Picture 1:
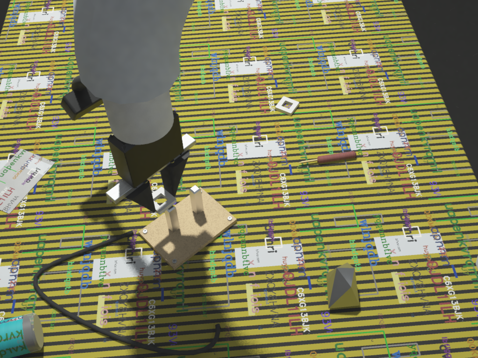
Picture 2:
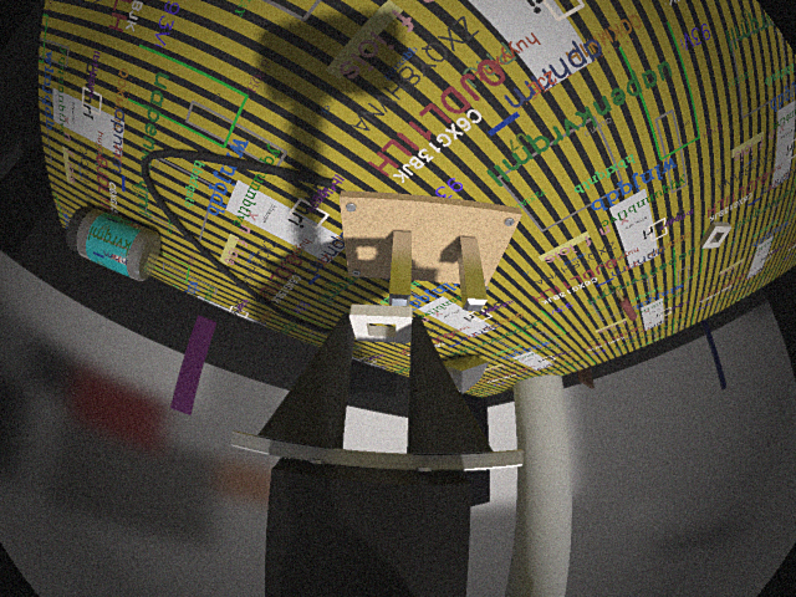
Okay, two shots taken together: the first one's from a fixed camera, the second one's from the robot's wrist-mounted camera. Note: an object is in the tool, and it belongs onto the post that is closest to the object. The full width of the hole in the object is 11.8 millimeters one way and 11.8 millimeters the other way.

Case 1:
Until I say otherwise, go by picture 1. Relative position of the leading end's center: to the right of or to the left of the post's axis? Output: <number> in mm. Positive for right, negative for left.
-7.6
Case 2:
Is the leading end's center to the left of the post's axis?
Yes
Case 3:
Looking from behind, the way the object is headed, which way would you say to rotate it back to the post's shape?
Clockwise.
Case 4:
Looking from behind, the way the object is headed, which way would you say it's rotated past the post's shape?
Counterclockwise.
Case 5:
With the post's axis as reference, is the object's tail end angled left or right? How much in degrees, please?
0 degrees
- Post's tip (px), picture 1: x=169, y=206
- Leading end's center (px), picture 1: x=161, y=202
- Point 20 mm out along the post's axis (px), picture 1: x=167, y=195
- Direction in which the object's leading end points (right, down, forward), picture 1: [0.03, 0.62, 0.79]
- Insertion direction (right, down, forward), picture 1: [0.03, 0.62, 0.79]
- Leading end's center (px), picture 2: x=382, y=319
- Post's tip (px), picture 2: x=399, y=302
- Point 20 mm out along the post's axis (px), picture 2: x=397, y=344
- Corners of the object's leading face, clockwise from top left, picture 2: x=350, y=303, x=412, y=305, x=410, y=333, x=357, y=331
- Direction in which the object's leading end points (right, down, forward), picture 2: [0.04, -0.84, 0.54]
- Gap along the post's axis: 11.0 mm
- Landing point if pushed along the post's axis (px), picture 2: x=384, y=297
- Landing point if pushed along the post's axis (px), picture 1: x=162, y=208
